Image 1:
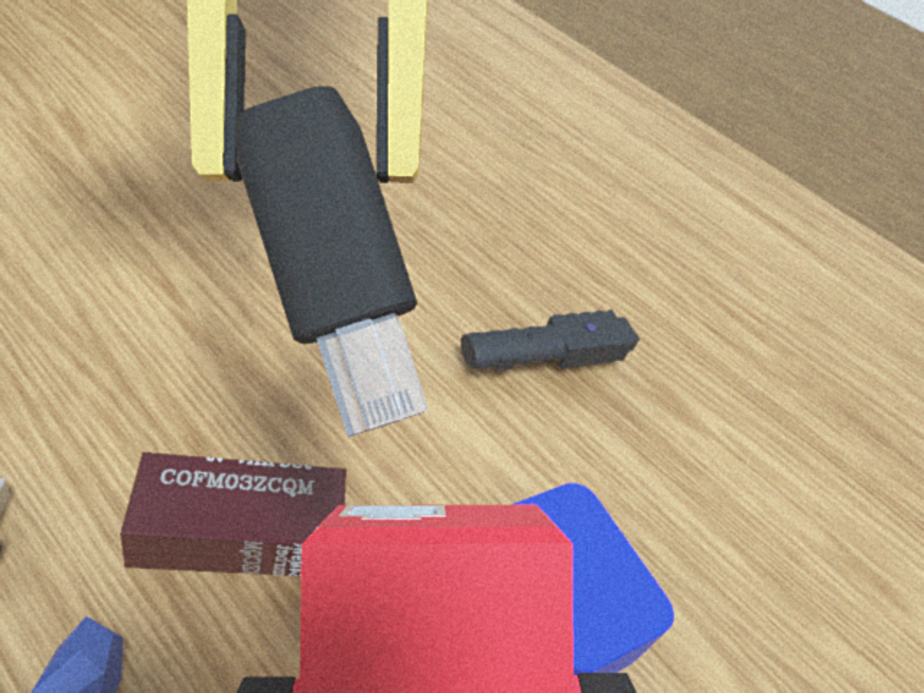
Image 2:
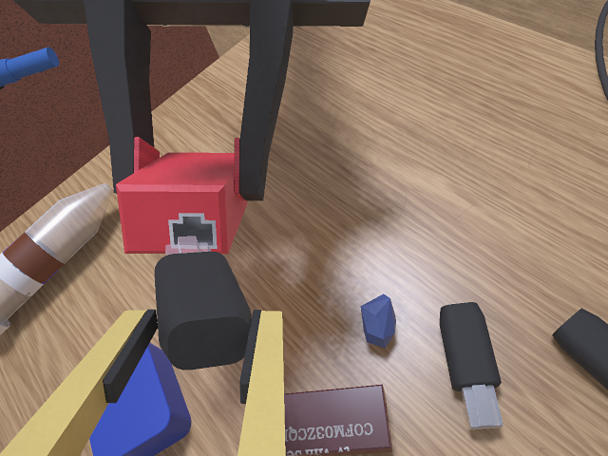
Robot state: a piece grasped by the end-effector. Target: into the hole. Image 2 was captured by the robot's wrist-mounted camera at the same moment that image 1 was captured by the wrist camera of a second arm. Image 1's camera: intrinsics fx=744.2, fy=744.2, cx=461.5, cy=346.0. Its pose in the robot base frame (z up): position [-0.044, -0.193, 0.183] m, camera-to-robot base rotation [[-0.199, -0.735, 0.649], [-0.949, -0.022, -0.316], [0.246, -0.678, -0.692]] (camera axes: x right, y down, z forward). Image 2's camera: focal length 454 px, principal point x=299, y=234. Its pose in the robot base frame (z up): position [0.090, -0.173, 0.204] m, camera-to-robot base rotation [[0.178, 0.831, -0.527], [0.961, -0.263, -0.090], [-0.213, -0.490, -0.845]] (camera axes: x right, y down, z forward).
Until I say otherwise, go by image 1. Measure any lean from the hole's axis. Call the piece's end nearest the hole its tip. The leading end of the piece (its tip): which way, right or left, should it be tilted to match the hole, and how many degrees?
Left, 18°

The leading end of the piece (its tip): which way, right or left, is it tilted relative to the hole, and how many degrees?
Right, 18°

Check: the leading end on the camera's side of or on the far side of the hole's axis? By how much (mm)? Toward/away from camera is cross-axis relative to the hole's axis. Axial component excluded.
2 mm to the far side

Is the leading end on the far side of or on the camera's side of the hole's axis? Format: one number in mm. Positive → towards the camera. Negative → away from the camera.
-2

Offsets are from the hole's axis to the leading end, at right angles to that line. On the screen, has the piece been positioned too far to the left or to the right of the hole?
It has been positioned too far to the left.

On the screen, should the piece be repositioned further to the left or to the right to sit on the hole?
It should be repositioned further to the right.
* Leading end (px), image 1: x=389, y=423
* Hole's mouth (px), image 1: x=394, y=510
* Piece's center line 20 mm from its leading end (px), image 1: x=347, y=293
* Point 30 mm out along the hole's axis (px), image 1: x=395, y=301
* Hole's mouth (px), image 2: x=193, y=234
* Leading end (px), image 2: x=187, y=254
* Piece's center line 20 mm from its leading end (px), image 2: x=194, y=282
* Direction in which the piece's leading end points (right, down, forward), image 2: [-0.31, -0.31, 0.90]
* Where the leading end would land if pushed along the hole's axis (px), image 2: x=196, y=239
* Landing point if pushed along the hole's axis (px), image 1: x=388, y=509

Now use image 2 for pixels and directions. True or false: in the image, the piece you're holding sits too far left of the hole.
False

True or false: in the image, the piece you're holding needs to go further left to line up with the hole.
True
